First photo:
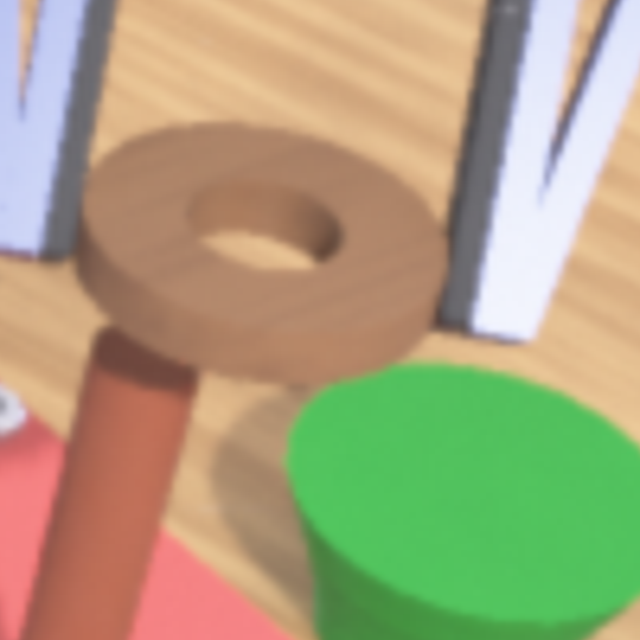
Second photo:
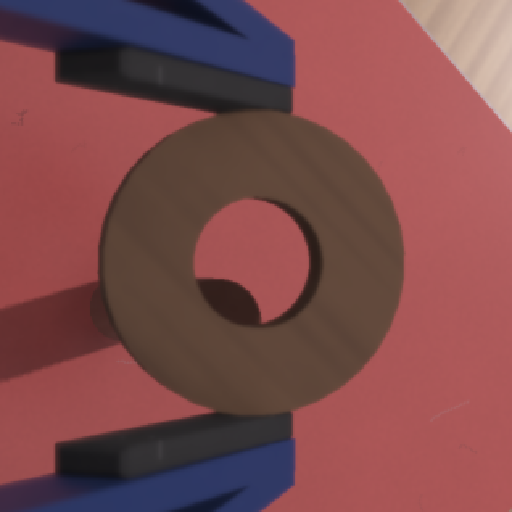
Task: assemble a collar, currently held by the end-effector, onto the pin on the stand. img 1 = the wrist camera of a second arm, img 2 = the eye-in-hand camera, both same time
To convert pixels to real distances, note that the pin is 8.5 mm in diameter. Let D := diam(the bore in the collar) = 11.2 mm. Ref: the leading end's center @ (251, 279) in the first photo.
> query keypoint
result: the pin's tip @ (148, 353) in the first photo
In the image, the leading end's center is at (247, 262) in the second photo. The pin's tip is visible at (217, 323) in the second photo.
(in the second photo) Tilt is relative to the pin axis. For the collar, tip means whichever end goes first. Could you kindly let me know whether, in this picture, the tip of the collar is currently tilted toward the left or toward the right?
The tip is tilted toward the right.
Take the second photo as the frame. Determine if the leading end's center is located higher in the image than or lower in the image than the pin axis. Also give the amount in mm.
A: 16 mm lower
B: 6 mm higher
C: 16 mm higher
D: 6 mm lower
B
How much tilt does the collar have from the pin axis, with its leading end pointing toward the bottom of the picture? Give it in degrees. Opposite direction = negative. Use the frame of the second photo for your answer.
-1.0
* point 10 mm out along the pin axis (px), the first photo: (176, 244)
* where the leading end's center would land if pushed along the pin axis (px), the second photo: (224, 262)
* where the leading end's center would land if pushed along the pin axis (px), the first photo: (225, 373)
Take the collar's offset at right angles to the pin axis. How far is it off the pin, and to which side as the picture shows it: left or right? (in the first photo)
6 mm to the right
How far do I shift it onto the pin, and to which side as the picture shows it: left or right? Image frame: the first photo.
6 mm to the left
